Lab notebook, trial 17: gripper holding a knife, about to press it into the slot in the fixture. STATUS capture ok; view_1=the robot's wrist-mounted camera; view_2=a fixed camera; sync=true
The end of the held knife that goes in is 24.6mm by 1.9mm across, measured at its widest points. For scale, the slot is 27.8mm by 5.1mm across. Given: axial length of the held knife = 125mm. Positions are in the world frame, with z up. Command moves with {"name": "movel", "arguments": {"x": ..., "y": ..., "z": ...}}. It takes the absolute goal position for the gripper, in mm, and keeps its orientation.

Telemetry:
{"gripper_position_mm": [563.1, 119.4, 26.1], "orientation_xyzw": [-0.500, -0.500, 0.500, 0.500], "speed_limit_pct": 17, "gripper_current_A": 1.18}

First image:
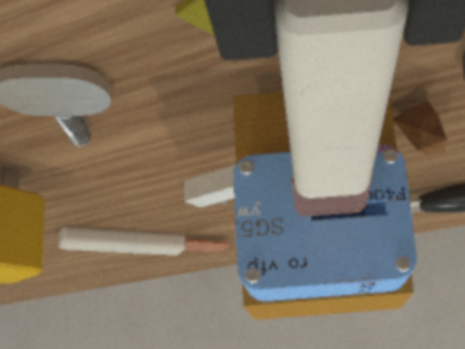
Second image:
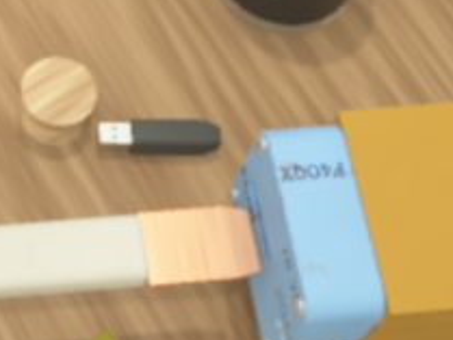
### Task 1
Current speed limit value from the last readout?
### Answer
17%
